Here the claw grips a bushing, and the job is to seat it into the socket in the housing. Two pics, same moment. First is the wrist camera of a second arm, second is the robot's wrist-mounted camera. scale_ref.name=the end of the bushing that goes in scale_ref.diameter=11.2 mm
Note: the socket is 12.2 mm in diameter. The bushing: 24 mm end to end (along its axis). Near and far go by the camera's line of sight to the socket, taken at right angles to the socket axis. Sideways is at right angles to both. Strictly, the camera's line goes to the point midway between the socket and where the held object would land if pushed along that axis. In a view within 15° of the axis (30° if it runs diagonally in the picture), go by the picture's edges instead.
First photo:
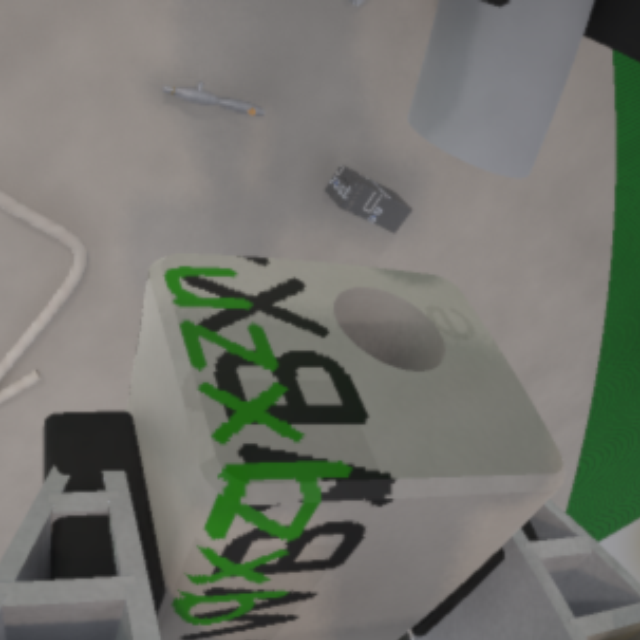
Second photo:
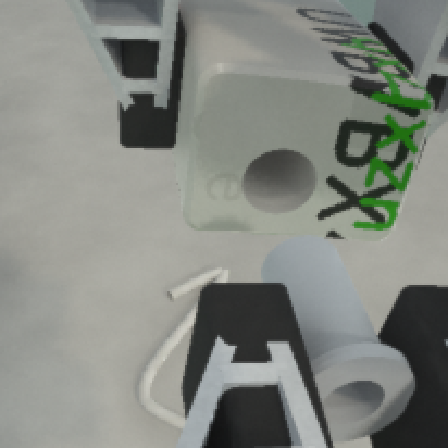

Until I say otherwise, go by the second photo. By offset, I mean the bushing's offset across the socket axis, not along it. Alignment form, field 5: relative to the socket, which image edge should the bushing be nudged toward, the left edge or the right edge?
Right edge
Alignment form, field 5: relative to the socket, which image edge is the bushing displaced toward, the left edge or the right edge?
Left edge
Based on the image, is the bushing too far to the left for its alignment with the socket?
Yes
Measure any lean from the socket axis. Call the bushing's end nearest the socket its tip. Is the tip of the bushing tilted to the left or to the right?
The tip is tilted to the left.
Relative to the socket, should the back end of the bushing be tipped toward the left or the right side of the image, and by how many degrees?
Toward the left side, 3 degrees
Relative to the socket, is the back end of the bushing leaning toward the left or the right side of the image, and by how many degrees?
Toward the right side, 3 degrees
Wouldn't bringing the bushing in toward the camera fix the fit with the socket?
Yes
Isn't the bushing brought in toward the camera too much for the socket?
No
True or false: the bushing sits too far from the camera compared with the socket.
True
